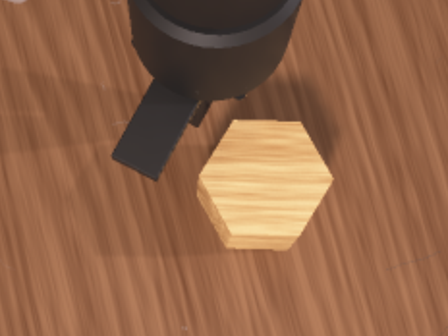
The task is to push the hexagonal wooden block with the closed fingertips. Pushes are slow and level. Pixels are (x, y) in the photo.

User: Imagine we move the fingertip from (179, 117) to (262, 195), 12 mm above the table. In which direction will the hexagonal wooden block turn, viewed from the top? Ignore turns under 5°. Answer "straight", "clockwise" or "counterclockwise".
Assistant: straight
